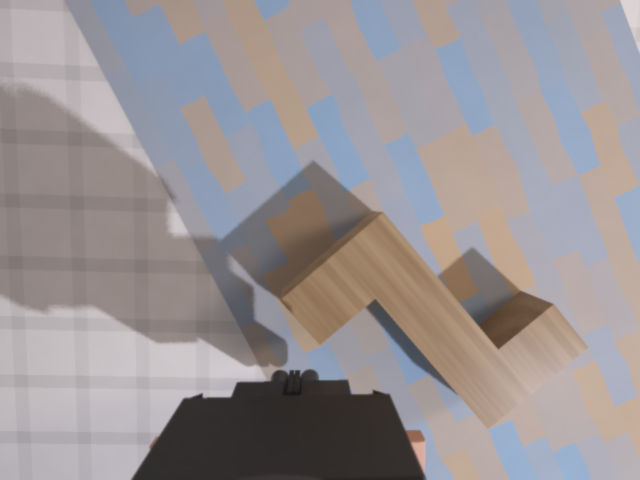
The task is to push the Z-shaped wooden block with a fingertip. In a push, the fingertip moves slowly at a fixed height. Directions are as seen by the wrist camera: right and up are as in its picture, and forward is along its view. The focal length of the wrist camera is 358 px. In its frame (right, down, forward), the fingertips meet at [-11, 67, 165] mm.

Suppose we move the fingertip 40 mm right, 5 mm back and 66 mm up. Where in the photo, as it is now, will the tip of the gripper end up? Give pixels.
[383, 241]

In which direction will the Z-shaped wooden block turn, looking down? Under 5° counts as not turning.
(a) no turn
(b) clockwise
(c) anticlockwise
b

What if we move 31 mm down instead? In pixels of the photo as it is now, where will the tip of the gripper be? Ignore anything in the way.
[295, 452]

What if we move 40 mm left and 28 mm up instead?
[208, 323]
